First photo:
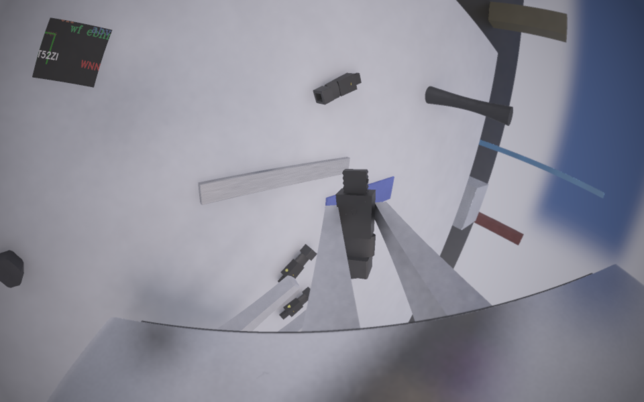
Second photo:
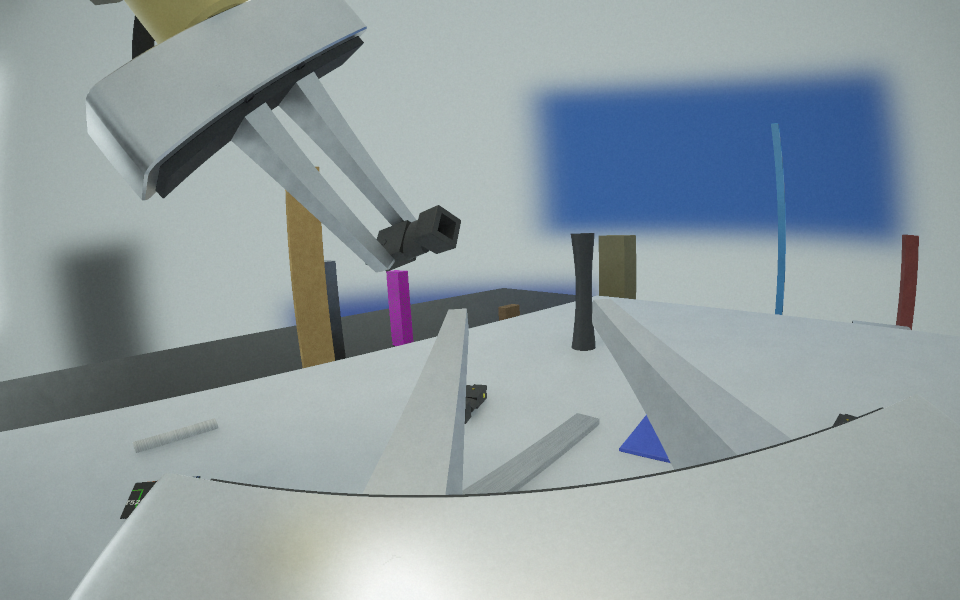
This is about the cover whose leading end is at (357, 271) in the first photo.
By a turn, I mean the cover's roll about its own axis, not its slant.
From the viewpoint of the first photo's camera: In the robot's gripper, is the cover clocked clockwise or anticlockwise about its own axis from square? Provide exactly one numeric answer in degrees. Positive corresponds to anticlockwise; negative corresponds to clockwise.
-21.0
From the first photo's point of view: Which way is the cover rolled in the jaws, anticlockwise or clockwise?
clockwise
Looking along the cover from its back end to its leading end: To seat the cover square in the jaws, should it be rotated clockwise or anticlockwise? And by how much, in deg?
anticlockwise, 21.0 deg
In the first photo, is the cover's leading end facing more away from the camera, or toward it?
away
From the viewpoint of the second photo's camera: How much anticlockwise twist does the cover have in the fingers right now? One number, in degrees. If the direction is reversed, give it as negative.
21.0
